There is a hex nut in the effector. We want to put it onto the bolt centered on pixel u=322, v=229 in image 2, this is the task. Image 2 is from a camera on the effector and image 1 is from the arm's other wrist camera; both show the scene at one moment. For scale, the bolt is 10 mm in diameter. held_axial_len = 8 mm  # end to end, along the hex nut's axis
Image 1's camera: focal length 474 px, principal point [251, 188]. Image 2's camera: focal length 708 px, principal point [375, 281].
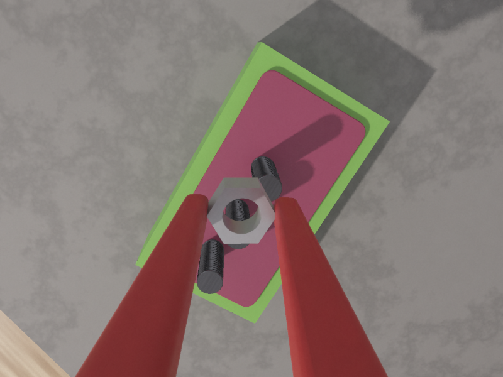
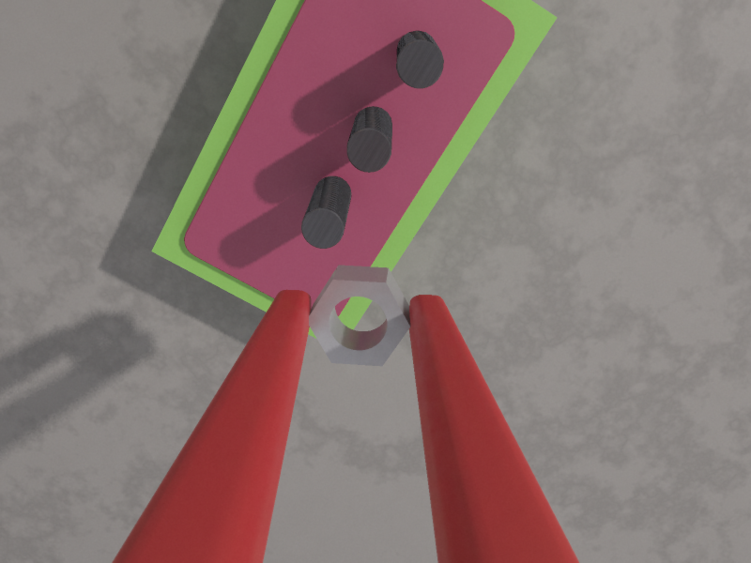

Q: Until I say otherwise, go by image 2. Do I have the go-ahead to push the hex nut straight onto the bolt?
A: Not yet. Tilt the hex nut's back end 3 degrees to the right and 3 degrees further from the camera, pivoting on its leading end. Move the hex nut 11.1 mm to the left and 2.7 mm nearer to the camera. Then slide it straight on.
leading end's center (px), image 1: [240, 204]
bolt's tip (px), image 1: [268, 188]
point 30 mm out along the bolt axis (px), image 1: [276, 219]
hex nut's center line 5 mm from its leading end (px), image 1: [241, 211]
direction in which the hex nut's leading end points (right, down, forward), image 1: [-0.08, -0.35, 0.93]
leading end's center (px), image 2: [362, 306]
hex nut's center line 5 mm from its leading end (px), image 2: [359, 316]
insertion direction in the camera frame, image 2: [0.03, -0.39, 0.92]
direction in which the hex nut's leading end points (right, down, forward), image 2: [0.07, -0.33, 0.94]
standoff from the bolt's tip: 30.1 mm
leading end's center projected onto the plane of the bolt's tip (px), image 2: [368, 249]
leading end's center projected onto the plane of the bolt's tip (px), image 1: [238, 175]
